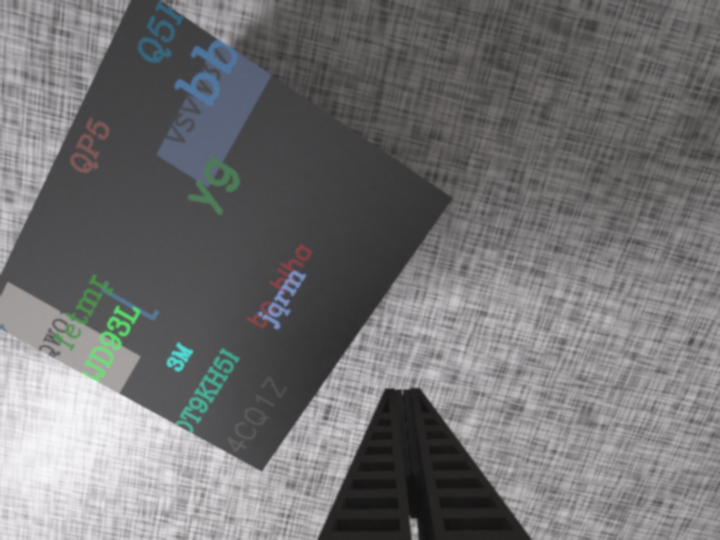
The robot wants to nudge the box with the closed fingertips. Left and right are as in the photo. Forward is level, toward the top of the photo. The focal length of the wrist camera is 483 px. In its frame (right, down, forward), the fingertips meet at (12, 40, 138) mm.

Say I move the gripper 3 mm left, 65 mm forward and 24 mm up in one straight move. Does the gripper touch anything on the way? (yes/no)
yes

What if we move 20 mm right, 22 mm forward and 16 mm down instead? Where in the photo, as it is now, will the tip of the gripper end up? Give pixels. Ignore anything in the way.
(465, 316)

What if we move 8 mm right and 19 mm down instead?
(422, 378)

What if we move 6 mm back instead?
(401, 429)
